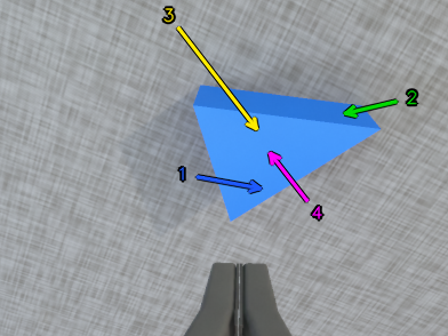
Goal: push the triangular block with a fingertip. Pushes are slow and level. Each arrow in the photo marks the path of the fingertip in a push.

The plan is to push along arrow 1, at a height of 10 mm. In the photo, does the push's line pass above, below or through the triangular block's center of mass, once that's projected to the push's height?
Below it

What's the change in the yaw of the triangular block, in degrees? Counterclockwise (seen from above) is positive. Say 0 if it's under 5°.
38
